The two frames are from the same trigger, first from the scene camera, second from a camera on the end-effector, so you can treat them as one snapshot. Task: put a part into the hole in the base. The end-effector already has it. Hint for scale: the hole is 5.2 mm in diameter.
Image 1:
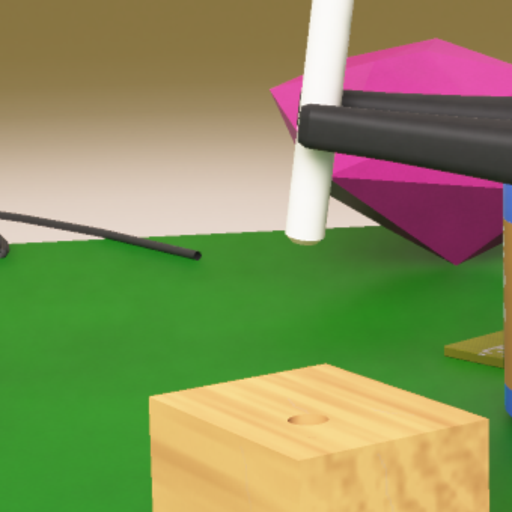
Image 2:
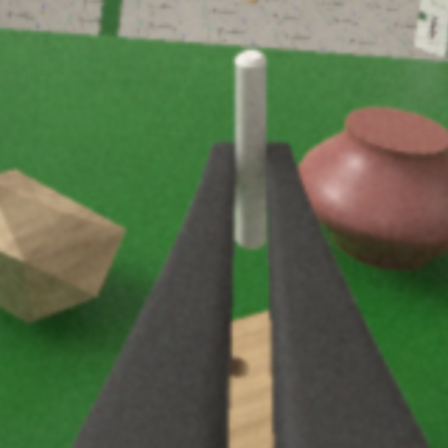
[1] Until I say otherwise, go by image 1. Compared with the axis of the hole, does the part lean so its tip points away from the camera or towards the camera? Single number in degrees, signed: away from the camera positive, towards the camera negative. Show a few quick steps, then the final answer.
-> If it were straight, the part would be seen about 80° from end-on
It's seen about 73° from end-on
Its rear end leans 80 - 73 = 7° towards the camera, so its tip points away from the camera
Answer: +7
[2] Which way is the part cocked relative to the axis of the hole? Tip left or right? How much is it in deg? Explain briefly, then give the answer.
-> Tip at x=304, y=241
20 mm back along its center line: x=322, y=85
If it were straight, that would be at x=300, y=81
The difference has a component of 22.3 px right
At about 8.13 px/mm, that's 22.3 / 8.13 = 2.7 mm
Its rear end leans asin(2.7 / 20) = 8° that way, so its tip points left
Answer: left, 8 degrees
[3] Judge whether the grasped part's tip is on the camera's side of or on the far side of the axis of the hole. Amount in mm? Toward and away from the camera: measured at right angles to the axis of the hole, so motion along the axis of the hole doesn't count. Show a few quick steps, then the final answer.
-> Image 1: tip at x=304, y=241, hole at x=308, y=419
Image 2: tip at x=251, y=242, hole at x=235, y=366
Let g be the gap along the axis, d the offset away from image 1's camera, and s the offset to the right in image 1
s ≈ 0.0 mm
In image 1 it looks 22.1 mm out along the axis: 0.96 g + 0.27 d = 22.1
In image 2 it looks 0.0 mm across the axis (right is positive): 1.0 d + 0.07 s = 0.0
Solving: g = 23.0 mm, d = 0.0 mm
Answer: 0.0 mm
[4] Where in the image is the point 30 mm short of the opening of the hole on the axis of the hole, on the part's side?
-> x=302, y=185
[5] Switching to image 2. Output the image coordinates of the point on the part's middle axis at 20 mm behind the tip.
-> x=251, y=138
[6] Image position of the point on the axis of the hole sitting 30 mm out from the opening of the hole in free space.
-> x=256, y=204
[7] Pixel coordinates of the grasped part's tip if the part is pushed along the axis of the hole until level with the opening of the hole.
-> x=235, y=366
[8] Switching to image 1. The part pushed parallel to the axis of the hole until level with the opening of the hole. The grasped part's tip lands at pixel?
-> x=308, y=419
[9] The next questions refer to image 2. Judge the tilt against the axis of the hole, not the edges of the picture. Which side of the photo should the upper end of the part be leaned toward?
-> The right.
